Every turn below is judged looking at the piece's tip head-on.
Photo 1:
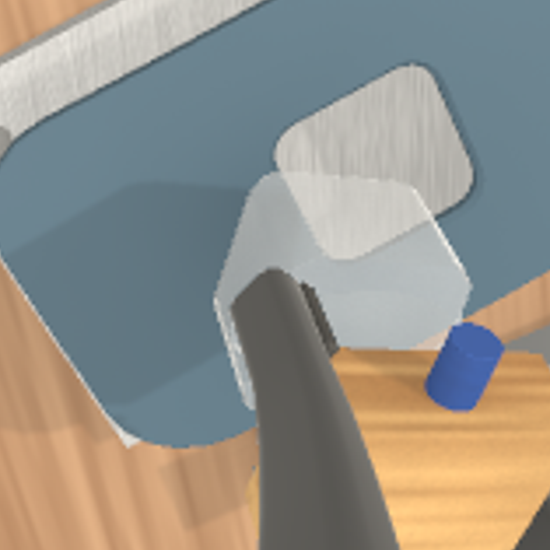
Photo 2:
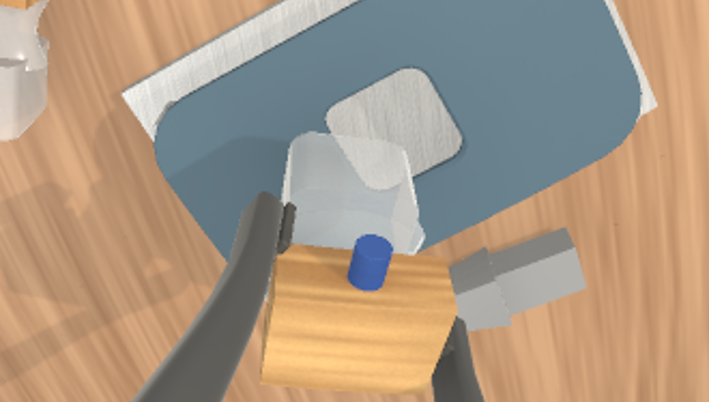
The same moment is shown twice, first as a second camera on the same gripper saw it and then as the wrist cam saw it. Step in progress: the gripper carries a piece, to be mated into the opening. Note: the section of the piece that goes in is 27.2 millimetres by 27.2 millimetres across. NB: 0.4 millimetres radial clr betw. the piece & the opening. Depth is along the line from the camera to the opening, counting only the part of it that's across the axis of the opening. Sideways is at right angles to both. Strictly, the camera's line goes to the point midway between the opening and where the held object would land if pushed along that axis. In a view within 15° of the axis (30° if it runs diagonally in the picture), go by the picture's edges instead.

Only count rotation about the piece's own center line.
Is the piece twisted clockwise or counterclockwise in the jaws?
clockwise
